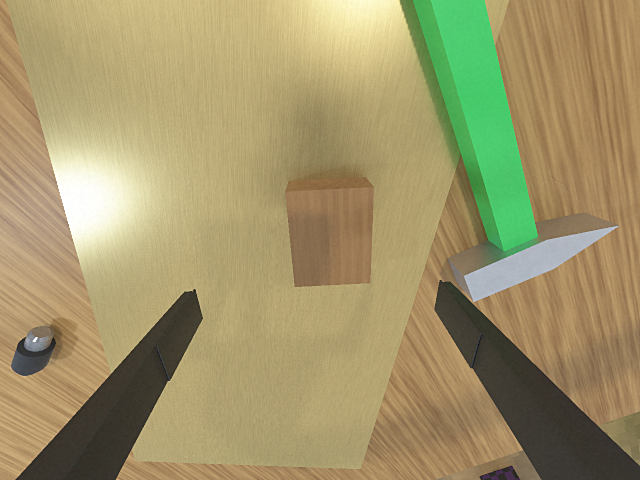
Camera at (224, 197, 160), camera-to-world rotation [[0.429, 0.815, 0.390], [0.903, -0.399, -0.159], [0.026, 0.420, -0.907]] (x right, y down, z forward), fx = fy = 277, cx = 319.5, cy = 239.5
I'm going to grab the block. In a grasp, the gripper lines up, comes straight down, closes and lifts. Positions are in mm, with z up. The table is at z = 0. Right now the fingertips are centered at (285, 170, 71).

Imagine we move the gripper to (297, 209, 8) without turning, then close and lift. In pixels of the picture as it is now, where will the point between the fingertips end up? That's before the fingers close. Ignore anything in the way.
(384, 225)

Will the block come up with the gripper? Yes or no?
No
